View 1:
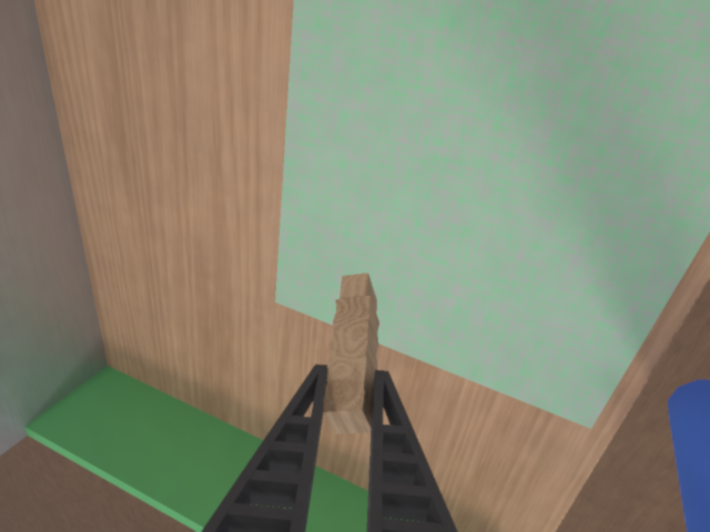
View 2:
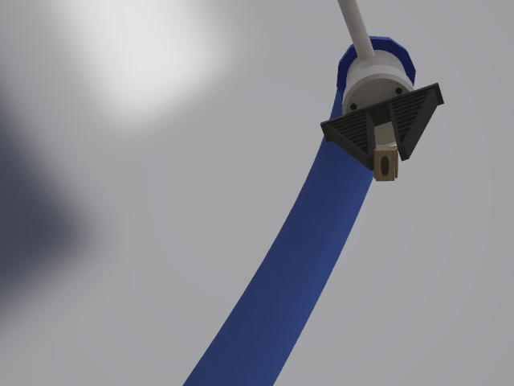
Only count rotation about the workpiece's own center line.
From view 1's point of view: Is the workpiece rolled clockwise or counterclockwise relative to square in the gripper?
counterclockwise
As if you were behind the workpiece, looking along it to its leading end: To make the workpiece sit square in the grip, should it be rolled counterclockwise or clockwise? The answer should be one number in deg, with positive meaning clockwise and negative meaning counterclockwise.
17
